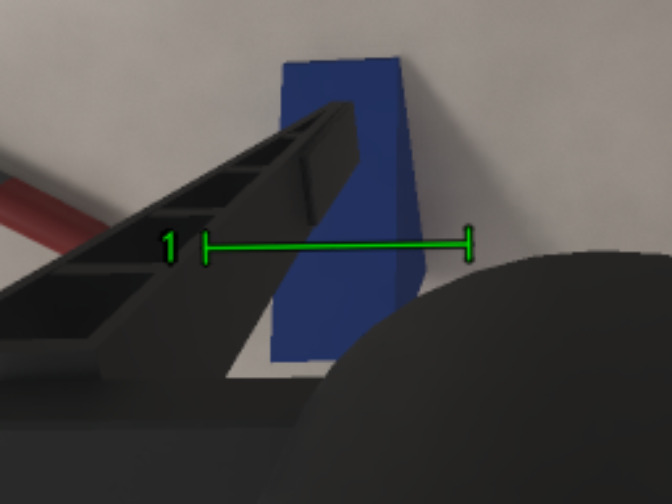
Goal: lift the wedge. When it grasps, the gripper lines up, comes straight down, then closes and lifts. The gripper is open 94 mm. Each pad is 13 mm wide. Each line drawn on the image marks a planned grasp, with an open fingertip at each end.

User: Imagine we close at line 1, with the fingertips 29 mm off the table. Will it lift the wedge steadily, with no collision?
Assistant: Yes
